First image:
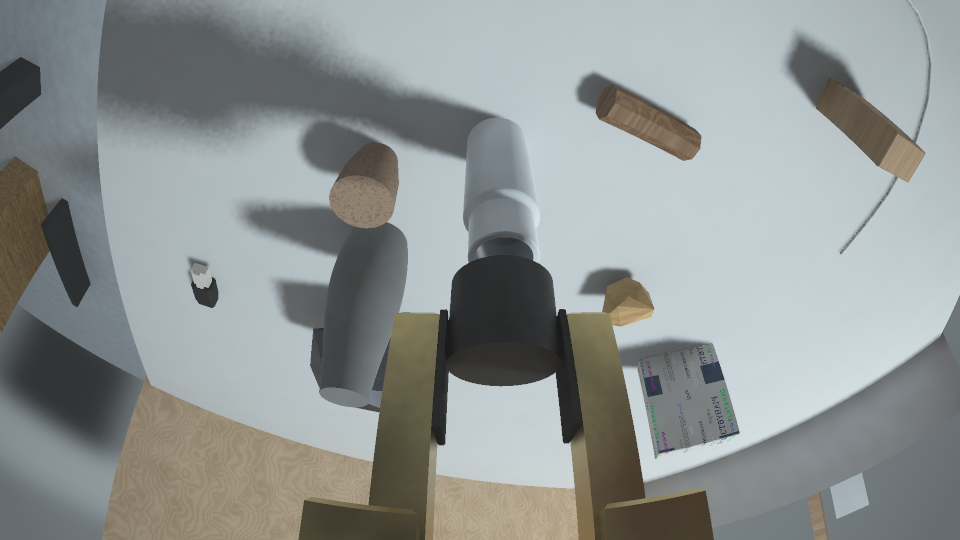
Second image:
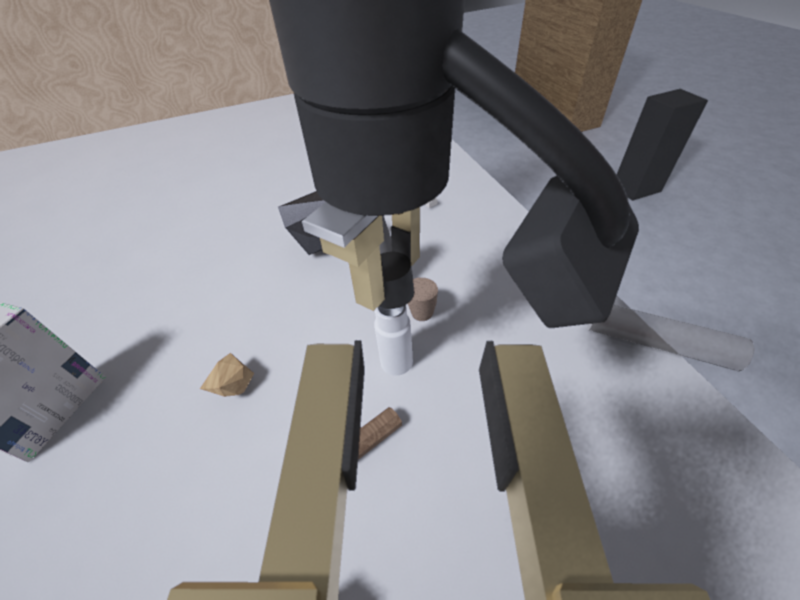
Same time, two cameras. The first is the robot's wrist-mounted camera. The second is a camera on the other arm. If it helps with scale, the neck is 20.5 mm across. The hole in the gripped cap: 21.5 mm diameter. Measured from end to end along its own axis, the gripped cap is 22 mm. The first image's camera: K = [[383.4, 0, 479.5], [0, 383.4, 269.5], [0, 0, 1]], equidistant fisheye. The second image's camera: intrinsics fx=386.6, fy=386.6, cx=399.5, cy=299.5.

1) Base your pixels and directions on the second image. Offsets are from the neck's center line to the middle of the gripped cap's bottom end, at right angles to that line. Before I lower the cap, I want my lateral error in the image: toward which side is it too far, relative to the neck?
The right.
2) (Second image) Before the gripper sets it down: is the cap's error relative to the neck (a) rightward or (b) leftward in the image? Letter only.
a
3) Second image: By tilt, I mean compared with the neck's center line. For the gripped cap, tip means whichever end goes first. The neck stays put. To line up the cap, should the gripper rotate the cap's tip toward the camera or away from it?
Rotate the tip 3° away from the camera.
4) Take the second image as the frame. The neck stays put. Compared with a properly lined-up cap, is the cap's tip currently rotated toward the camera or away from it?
The tip is rotated 3° toward the camera.
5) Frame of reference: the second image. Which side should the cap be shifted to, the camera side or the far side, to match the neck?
The far side, 0.8 mm.
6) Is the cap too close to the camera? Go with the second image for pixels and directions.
Yes.
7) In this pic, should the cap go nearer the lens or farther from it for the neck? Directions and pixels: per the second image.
Farther
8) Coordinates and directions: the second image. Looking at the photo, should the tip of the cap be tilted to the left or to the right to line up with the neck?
To the left.
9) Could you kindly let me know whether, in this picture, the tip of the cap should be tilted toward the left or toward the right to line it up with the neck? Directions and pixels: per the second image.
The tip should be tilted toward the left.
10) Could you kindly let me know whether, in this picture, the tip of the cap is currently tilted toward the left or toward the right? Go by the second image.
The tip is tilted toward the right.
